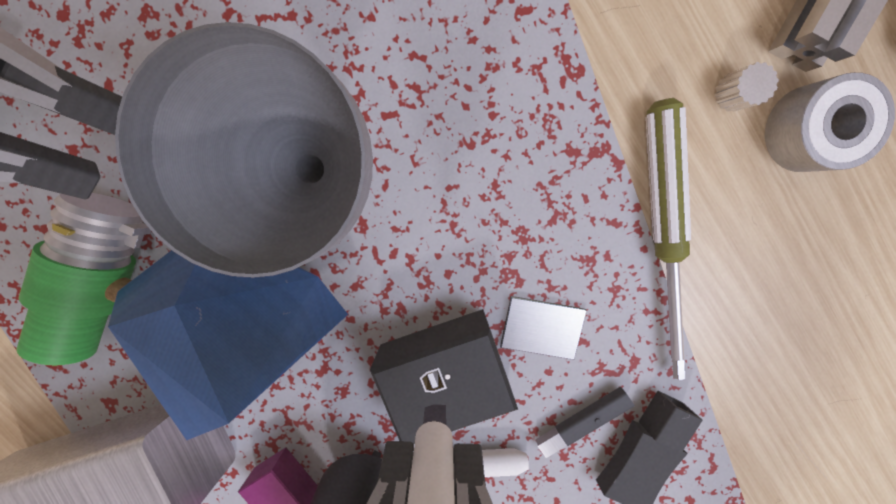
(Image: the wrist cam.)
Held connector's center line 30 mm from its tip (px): [432, 482]
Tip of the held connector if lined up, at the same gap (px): [430, 422]
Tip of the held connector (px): [435, 414]
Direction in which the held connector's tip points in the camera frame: [-0.01, -0.16, 0.99]
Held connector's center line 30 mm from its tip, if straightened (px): [432, 482]
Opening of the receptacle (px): [432, 381]
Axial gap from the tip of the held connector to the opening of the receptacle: 28.0 mm
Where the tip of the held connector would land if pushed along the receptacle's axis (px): [436, 375]

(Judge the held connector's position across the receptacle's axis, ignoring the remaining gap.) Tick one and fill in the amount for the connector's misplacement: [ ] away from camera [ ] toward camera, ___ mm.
Toward camera, 3.0 mm

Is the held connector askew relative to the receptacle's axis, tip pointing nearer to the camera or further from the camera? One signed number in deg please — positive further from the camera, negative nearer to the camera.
0

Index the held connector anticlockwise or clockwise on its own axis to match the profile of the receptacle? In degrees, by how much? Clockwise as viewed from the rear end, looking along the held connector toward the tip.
Anticlockwise, 22°

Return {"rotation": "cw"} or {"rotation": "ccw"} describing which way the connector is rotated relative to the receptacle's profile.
{"rotation": "cw"}
